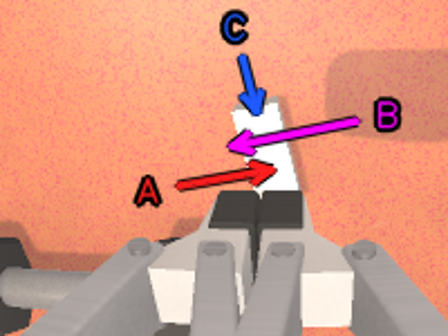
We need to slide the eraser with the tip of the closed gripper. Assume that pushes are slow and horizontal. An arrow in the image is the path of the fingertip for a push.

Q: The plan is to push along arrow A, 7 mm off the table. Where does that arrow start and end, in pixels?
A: From (179, 185) to (270, 169)

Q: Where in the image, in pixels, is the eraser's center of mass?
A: (268, 153)

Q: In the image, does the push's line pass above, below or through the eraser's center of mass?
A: Below it

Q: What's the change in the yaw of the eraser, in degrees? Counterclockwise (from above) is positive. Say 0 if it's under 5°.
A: 35
